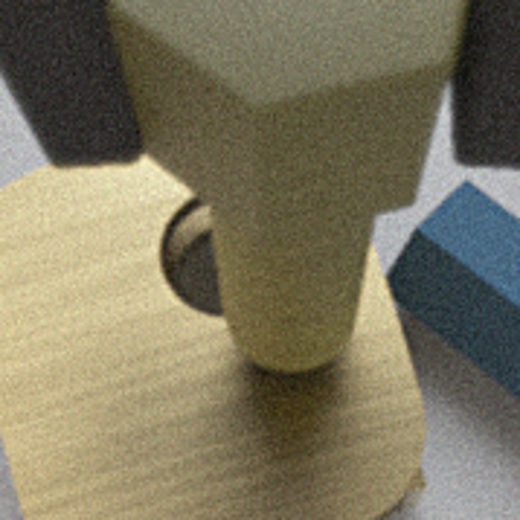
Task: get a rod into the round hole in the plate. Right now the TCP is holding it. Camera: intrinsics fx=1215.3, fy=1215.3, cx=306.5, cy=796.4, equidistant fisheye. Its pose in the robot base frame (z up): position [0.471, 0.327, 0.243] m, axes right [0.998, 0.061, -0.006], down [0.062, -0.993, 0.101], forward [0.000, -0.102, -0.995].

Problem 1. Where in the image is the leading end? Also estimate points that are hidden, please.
(291, 313)

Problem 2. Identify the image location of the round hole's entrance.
(232, 249)

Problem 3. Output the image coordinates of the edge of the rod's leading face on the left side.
(239, 319)

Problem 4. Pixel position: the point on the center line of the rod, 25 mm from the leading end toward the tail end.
(292, 246)

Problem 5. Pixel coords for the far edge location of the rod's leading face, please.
(284, 266)

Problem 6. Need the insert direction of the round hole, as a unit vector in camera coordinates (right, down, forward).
[0.01, -0.10, 0.99]

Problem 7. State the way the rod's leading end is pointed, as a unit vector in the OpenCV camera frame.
[-0.02, -0.07, 1.00]

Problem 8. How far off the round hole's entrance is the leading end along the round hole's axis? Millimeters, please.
4.4 mm

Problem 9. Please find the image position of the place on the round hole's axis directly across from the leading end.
(230, 239)

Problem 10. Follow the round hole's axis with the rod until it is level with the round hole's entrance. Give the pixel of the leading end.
(291, 322)

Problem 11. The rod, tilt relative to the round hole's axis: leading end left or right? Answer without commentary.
Left

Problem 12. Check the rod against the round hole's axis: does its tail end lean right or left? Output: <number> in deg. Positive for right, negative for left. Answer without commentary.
1.7

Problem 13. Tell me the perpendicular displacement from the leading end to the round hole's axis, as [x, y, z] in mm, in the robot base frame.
[-9.1, 10.6, 0.0]

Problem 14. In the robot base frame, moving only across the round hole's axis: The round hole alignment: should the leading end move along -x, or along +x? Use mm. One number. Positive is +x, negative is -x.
-9.1

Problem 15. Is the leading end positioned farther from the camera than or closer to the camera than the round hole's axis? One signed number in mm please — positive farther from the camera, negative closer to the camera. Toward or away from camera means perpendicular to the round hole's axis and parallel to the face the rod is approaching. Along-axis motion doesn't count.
-12.2

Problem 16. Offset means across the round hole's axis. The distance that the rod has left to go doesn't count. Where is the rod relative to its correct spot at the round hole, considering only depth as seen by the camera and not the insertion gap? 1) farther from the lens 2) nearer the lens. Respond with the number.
2

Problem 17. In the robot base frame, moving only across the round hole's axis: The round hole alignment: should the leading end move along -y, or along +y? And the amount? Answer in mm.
10.6 mm +y

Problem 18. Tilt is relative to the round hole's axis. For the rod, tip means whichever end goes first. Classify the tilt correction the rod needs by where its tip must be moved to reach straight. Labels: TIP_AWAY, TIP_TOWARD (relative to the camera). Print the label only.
TIP_AWAY

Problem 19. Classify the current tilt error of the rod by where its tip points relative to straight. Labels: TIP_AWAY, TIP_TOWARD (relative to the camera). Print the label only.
TIP_TOWARD

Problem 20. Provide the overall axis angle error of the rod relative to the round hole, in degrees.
2.4
